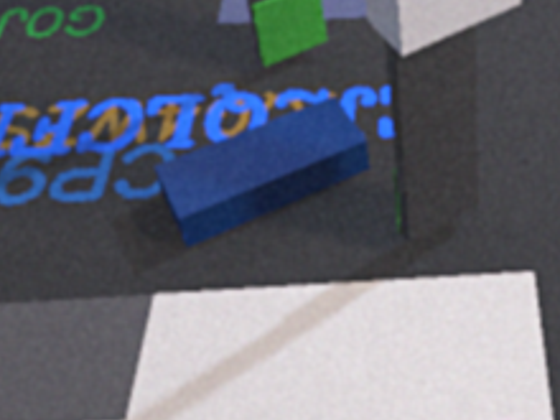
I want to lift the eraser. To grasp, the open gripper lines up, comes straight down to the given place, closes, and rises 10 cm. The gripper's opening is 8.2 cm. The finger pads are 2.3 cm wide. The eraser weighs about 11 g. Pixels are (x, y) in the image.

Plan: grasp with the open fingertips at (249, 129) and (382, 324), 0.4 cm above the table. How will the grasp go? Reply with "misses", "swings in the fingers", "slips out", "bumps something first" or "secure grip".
secure grip
